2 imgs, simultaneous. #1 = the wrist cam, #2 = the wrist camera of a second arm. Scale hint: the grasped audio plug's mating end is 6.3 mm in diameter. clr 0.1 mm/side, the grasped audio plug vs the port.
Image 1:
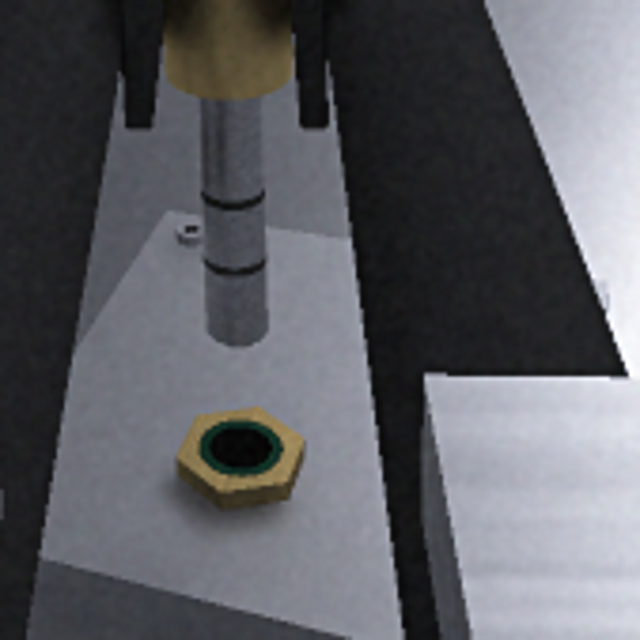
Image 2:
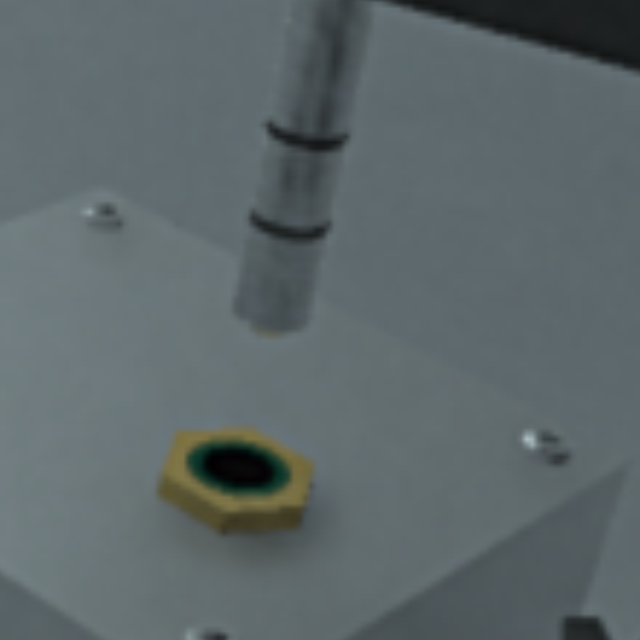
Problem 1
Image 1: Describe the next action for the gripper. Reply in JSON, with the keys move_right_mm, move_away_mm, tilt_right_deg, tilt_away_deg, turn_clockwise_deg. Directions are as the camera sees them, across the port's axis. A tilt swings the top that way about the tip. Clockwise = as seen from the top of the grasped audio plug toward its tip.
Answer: {"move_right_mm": -0.1, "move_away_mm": 0.0, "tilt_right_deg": 0, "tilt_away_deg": 0, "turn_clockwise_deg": 0}
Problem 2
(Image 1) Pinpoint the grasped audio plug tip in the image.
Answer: [237, 335]
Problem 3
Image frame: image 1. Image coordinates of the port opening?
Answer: [240, 447]
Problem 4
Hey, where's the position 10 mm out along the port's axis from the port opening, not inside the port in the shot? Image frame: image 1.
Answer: [237, 367]
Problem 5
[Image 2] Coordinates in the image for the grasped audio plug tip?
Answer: [268, 322]
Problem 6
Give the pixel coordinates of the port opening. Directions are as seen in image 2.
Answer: [238, 468]
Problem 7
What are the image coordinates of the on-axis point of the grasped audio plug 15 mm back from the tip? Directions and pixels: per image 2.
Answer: [303, 150]
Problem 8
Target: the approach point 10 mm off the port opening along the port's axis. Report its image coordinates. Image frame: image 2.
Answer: [259, 365]
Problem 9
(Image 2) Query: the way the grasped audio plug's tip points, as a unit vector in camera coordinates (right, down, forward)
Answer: [-0.10, 0.81, 0.58]
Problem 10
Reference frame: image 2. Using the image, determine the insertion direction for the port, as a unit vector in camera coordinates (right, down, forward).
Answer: [-0.10, 0.81, 0.58]
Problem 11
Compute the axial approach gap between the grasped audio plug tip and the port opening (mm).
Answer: 13.9
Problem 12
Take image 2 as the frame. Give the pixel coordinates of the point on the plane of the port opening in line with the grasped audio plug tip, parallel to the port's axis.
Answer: [239, 467]
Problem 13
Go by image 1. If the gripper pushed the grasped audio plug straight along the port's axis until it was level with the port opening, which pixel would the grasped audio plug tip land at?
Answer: [241, 447]
